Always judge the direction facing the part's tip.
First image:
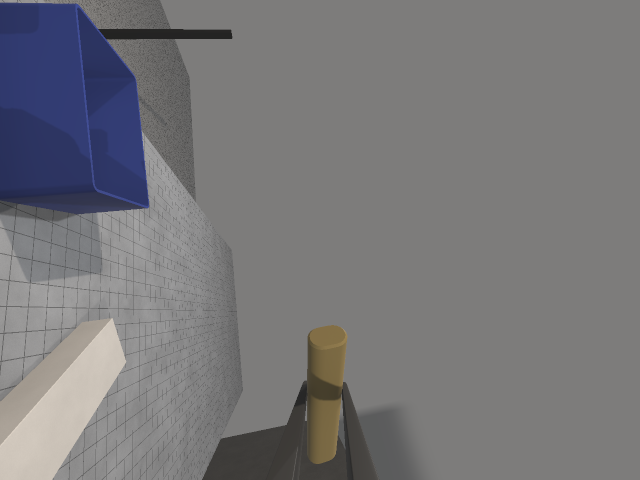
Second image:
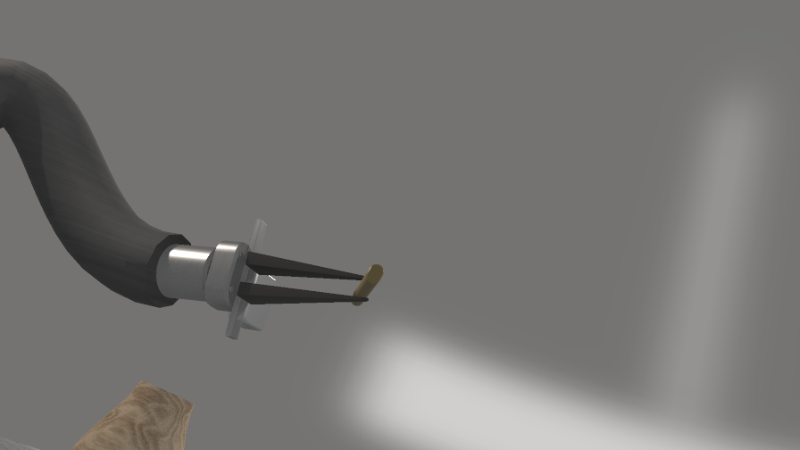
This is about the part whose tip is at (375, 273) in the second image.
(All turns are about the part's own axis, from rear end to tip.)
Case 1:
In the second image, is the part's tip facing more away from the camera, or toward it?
toward
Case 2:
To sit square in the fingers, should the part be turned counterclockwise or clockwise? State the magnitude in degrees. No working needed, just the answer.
counterclockwise, 18°
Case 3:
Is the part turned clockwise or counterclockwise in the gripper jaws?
clockwise
